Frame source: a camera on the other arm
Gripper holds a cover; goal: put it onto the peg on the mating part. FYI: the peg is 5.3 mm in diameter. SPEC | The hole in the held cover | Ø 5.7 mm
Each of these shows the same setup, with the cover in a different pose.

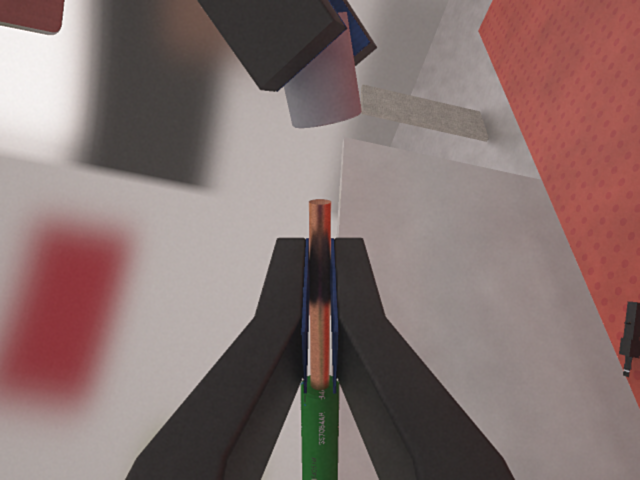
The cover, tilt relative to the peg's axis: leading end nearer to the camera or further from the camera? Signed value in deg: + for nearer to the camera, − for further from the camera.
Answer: -5.0

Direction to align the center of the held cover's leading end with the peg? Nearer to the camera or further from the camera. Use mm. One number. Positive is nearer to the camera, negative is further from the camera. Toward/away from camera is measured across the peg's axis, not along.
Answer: 0
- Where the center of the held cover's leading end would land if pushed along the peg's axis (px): x=326, y=201
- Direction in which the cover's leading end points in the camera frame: [0.20, 0.89, 0.41]

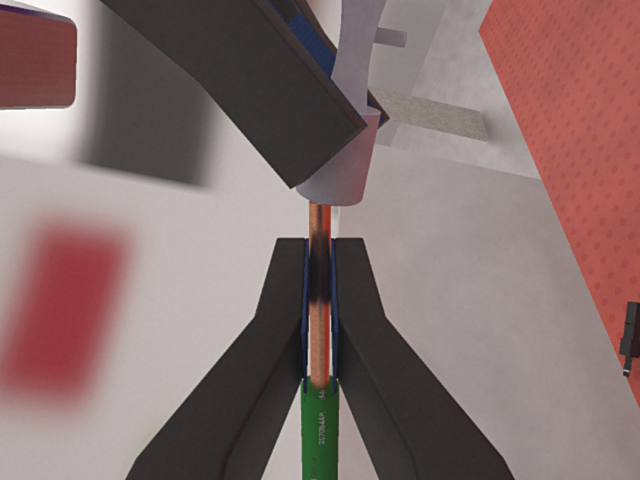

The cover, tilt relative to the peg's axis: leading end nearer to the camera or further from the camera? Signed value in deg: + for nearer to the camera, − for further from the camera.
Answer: -7.3

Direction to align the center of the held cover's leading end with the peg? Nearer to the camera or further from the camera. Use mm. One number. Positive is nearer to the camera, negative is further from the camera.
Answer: -2
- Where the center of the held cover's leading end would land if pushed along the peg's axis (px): x=328, y=203
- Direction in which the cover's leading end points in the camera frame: [-0.15, 0.88, 0.45]

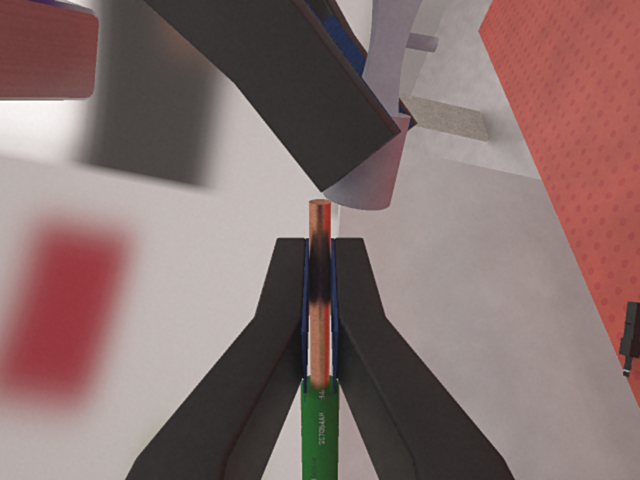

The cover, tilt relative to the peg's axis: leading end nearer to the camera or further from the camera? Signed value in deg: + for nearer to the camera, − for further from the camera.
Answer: -3.0

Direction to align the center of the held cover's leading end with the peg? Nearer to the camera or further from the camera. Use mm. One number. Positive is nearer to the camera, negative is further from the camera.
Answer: -3
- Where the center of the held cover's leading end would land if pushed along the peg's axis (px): x=355, y=204
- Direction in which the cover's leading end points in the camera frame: [-0.16, 0.91, 0.38]

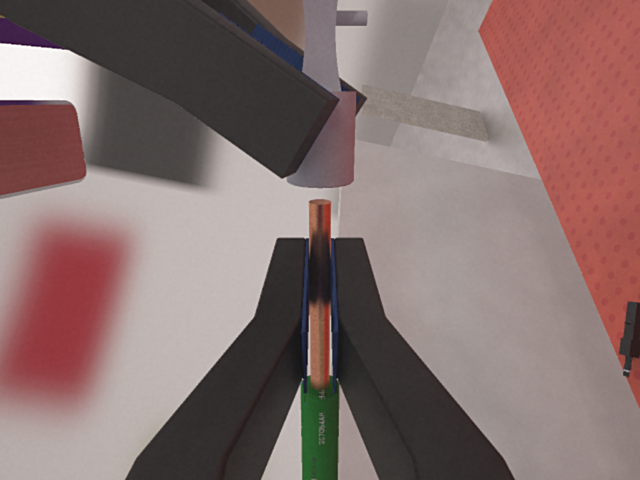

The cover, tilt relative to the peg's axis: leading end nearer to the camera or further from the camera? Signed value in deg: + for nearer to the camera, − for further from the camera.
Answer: 0.0

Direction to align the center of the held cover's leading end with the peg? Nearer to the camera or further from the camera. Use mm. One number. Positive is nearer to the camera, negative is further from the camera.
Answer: 0
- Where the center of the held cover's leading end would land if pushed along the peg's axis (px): x=320, y=201
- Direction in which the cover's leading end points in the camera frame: [0.00, 0.94, 0.33]

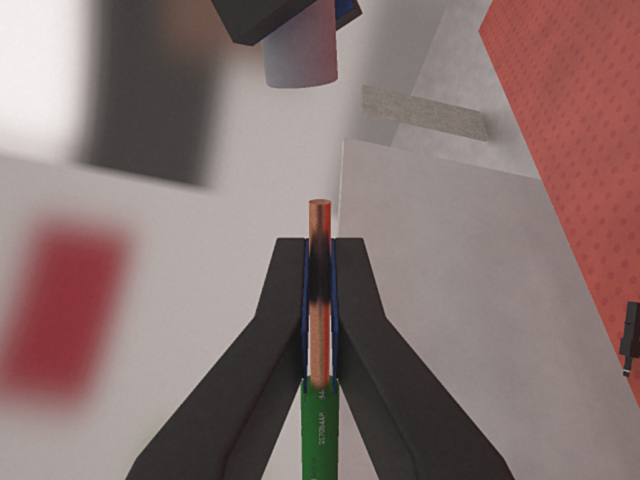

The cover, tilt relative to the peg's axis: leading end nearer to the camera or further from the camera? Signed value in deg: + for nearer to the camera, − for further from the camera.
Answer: -9.9

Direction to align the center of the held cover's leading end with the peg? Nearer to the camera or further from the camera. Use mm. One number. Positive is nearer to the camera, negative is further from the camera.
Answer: +1
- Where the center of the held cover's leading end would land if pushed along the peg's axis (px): x=303, y=200
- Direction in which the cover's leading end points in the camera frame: [0.07, 0.87, 0.49]

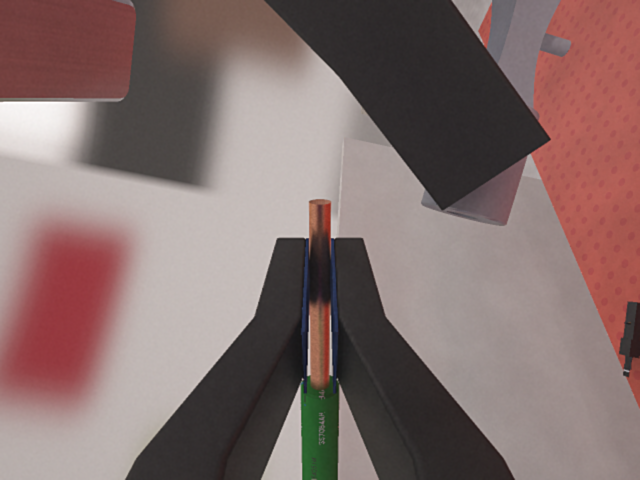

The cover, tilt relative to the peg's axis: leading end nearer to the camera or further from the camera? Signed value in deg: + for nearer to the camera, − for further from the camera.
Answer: +17.3

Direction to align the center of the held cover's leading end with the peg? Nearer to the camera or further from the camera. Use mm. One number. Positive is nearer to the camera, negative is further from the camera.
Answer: -17
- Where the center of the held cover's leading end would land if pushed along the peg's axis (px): x=460, y=230
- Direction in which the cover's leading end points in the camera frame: [-0.26, 0.96, 0.07]

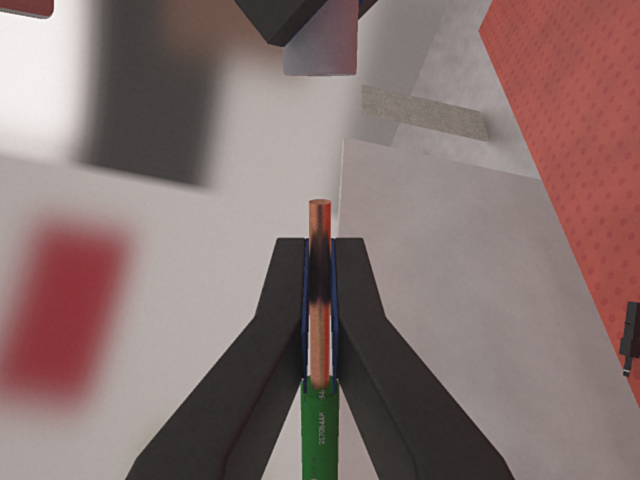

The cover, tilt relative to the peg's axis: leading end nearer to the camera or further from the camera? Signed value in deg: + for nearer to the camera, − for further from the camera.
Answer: 0.0

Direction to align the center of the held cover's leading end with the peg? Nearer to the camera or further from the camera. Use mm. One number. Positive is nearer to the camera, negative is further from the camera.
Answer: 0
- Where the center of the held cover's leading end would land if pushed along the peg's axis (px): x=319, y=201
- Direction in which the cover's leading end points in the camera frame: [0.00, 0.94, 0.33]

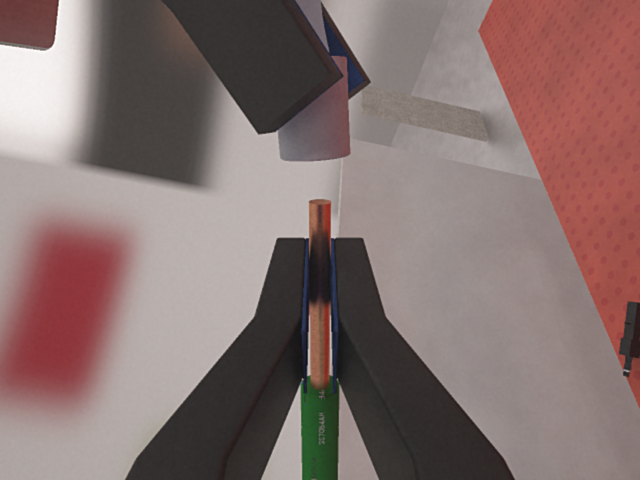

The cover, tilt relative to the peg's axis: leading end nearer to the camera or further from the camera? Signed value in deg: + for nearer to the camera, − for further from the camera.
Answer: +1.1

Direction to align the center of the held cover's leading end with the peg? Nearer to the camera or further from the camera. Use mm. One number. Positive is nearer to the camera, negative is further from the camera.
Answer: -2
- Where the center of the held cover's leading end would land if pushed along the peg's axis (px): x=315, y=204
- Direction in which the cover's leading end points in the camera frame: [0.06, 0.95, 0.32]
